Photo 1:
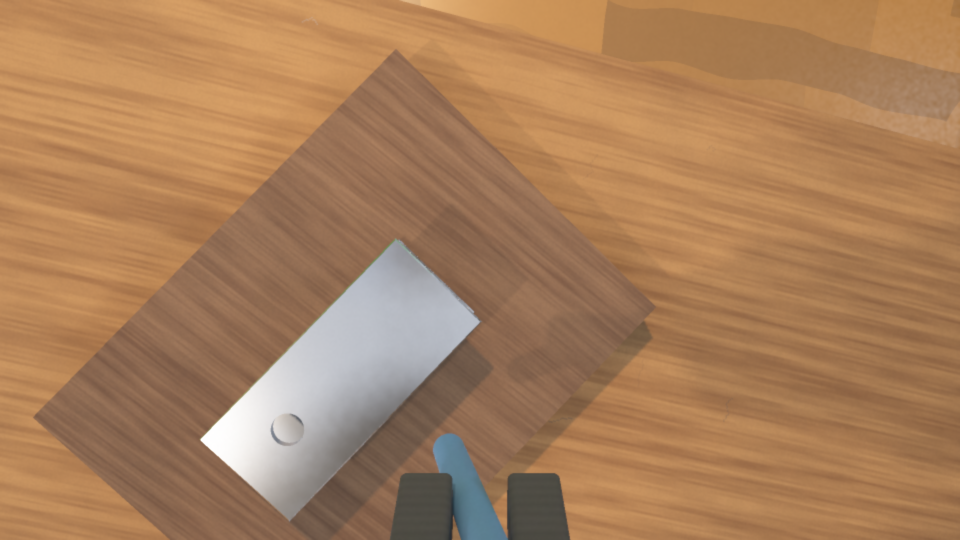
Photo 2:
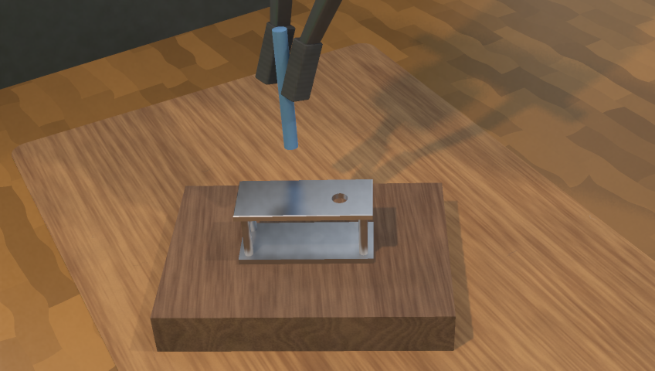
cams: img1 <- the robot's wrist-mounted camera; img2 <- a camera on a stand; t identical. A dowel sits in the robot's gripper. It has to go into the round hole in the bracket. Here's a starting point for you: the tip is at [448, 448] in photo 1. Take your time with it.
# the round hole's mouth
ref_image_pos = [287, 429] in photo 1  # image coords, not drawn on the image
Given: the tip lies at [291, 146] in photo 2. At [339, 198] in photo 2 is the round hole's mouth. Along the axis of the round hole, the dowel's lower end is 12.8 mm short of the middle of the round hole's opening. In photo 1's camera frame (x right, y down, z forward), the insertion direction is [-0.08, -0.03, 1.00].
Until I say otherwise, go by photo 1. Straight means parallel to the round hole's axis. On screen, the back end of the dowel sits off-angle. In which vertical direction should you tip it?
Up
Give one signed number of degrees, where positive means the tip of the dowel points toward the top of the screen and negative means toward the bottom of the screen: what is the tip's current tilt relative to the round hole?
3
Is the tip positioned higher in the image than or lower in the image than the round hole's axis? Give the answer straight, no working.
Lower
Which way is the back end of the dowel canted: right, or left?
It's canted right.
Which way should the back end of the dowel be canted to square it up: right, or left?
It should be canted left.
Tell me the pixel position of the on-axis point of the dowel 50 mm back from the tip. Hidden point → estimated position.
[480, 530]
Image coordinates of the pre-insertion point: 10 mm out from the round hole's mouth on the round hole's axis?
[280, 439]
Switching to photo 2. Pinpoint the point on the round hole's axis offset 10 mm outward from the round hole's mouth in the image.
[339, 183]
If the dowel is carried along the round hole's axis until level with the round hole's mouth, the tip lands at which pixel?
[292, 164]
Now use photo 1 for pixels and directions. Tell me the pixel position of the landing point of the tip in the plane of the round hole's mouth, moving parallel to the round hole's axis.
[447, 436]
